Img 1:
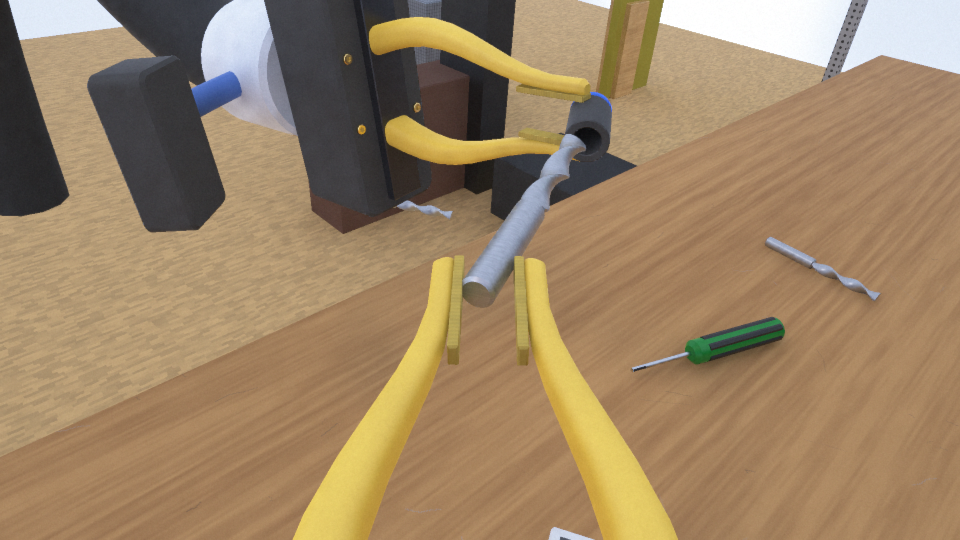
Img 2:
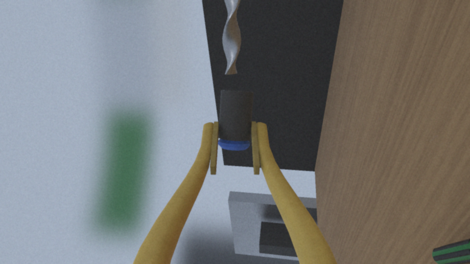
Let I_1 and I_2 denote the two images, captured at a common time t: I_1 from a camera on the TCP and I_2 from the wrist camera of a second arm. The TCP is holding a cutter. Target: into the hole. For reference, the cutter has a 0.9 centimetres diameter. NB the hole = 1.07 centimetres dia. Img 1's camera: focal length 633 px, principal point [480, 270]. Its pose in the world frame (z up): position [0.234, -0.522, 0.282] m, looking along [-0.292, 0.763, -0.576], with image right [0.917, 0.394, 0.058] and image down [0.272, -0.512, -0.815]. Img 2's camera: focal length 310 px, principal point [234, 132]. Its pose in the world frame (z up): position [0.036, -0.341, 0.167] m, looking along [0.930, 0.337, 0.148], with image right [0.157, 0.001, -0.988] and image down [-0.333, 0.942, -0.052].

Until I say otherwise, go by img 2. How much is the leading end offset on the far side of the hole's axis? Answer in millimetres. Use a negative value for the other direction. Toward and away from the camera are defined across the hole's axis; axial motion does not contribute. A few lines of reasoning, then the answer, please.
Img 2: leading end at [231, 73], hole at [237, 90]
Img 1: leading end at [575, 142], hole at [586, 141]
Let g be the gap along the axis, d the offset away from img 2's camera, and s the offset to the right in img 2
s ≈ -3.5 mm
In img 2 it looks 8.3 mm out along the axis: 1.0 g + 0.01 d = 8.3
In img 1 it looks -3.8 mm across the axis (right is positive): 0.99 d + 0.14 s = -3.8
Solving: g = 8.3 mm, d = -3.3 mm
Answer: -3.3
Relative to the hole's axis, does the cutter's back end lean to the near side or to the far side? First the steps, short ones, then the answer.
If it were straight, the cutter would be seen about 93° from end-on
It's seen about 83° from end-on
Its back end leans 93 - 83 = 10° to the near side, so its leading end points to the far side
Answer: Near side
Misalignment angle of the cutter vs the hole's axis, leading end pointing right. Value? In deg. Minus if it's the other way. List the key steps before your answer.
Leading end at [231, 73]
30 mm back along its center line: [232, 8]
If it were straight, that would be at [234, 10]
The difference has a component of 2.5 px left
At about 2.11 px/mm, that's 2.5 / 2.11 = 1.2 mm
Its back end leans asin(1.2 / 30) = 2° that way, so its leading end points right
Answer: 2
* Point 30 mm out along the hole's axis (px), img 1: [581, 180]
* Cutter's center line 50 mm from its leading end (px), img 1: [532, 208]
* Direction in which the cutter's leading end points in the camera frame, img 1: [0.36, -0.53, 0.76]
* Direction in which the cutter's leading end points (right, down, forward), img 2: [-0.02, 0.95, 0.31]
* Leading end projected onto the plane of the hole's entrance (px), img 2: [230, 90]
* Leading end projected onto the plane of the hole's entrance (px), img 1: [577, 132]
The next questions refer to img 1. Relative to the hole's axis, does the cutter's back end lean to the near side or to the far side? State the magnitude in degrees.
Near side, 1°
